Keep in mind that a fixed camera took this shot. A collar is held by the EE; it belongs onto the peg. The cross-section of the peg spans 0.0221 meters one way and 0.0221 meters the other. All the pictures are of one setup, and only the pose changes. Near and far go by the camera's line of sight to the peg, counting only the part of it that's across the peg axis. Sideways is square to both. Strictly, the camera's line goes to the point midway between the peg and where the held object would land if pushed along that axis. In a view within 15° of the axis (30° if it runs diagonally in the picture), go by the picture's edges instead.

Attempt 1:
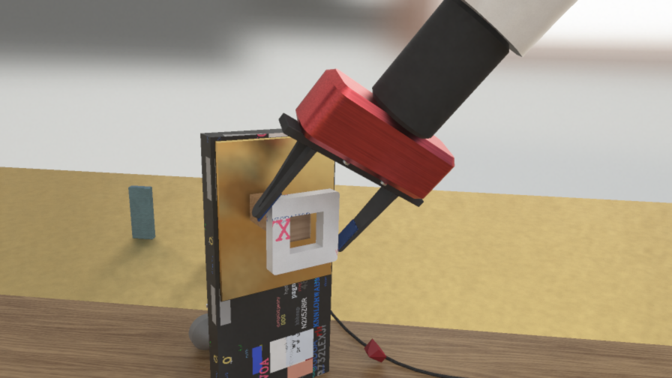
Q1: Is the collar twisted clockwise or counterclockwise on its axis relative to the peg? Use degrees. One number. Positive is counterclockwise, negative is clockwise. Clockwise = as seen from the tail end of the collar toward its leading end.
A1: 0

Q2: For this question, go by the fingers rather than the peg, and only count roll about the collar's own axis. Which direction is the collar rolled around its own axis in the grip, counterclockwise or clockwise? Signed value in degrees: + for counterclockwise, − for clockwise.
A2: 29

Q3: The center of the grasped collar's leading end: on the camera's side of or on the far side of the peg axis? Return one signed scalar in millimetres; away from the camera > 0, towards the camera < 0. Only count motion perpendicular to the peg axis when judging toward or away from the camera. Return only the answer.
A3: -2

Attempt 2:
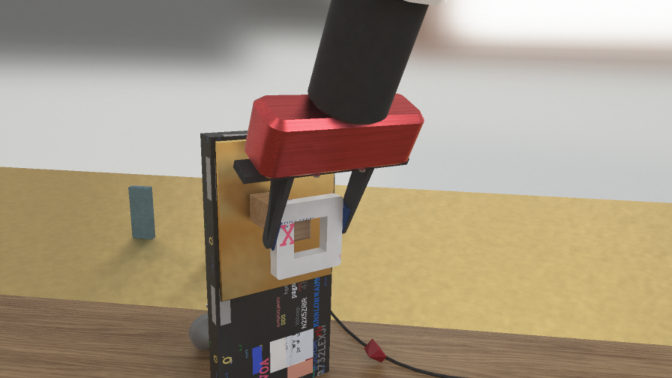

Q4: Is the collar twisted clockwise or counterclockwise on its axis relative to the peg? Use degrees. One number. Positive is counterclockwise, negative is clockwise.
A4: 0

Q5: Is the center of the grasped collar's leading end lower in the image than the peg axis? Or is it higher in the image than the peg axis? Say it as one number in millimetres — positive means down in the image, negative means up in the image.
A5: 2

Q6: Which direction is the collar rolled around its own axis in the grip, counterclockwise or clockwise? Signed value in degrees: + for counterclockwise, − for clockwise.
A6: 0

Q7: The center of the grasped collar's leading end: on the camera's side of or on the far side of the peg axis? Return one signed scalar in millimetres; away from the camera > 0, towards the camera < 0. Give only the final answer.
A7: 1

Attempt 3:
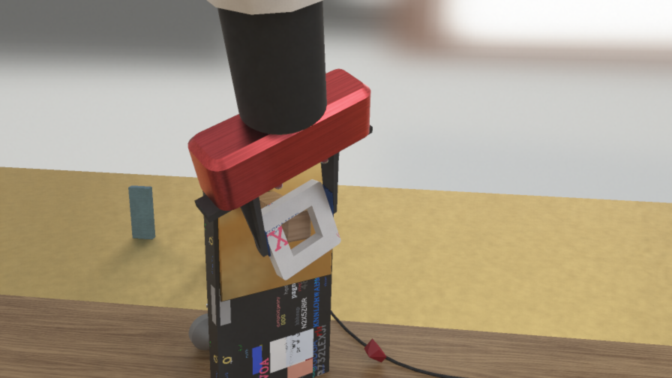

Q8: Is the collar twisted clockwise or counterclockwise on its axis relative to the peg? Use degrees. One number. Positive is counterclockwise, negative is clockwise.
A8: 21

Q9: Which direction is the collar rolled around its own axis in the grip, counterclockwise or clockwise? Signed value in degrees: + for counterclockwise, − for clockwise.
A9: 0

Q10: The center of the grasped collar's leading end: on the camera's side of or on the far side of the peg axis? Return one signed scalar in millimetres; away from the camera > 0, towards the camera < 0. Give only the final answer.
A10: -4

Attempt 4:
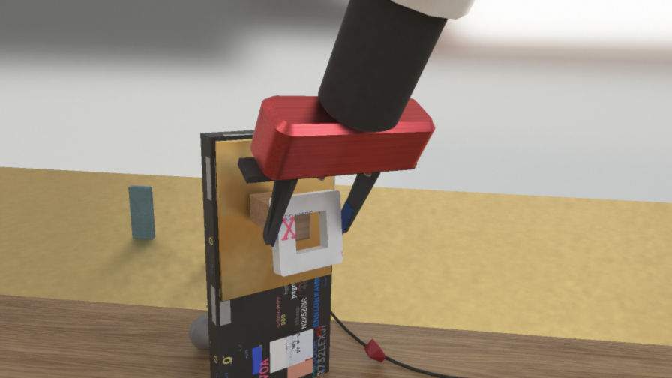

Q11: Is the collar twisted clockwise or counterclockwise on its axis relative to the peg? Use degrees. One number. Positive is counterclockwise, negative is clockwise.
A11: -1

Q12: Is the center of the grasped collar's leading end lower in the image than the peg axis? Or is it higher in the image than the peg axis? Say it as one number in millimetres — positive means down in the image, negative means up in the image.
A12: 0

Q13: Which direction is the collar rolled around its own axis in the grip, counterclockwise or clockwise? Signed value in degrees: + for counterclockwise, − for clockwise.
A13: 1

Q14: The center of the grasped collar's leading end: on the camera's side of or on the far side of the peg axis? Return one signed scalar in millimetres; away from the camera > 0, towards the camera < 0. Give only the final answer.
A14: 0

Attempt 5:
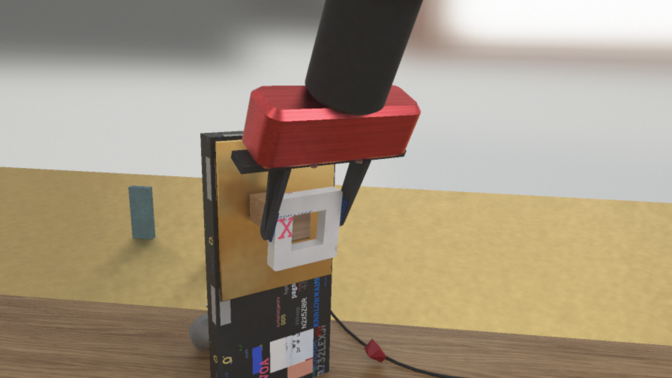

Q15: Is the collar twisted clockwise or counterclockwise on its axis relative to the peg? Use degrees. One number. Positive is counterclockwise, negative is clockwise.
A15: 0

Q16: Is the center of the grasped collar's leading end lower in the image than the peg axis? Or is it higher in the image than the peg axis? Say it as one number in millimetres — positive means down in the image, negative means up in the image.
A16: -2

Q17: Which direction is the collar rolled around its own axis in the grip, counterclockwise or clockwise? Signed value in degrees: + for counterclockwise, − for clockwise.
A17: 0

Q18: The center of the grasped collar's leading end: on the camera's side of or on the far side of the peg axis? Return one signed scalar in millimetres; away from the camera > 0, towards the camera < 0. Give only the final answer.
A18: -1

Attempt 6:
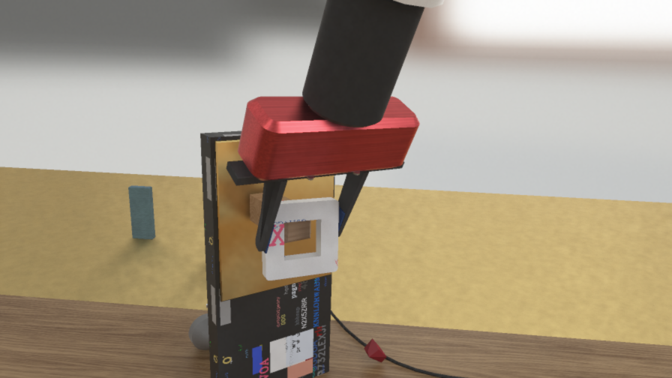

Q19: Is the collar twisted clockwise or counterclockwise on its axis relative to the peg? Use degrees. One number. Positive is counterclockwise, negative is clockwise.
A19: -1

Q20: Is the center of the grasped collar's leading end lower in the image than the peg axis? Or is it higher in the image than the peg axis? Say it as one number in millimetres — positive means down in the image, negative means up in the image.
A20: 6

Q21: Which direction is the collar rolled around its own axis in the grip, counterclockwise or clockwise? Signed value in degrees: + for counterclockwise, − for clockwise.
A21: 0

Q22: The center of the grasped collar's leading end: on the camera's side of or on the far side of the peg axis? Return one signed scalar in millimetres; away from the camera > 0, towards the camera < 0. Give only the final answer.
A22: -1

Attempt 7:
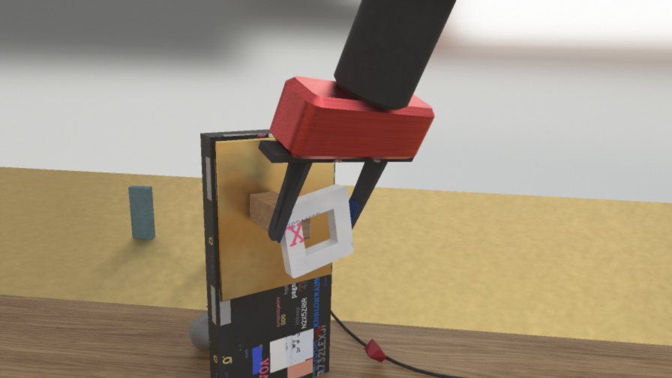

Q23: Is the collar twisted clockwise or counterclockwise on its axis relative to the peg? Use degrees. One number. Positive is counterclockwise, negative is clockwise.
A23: 10

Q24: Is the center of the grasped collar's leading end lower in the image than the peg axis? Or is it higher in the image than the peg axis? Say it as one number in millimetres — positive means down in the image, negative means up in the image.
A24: -4

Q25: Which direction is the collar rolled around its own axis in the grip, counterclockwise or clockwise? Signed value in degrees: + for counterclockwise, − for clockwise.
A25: 16

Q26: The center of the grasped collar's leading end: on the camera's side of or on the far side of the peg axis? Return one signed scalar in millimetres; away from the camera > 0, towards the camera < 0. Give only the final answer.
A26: 3

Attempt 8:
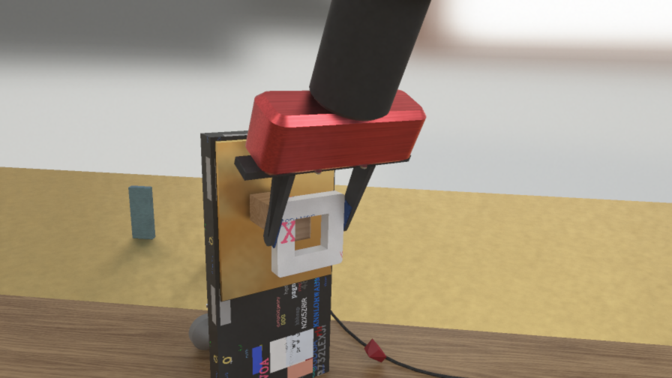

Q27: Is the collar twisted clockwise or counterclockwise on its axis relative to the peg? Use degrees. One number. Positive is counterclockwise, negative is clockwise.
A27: 0

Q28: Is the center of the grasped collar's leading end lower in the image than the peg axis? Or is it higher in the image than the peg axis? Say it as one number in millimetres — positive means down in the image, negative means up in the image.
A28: 0

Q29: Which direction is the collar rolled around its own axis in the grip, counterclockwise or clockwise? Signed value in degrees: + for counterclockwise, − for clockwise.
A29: 0

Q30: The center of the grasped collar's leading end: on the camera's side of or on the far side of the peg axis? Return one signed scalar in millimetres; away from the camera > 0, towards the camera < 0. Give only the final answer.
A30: 0
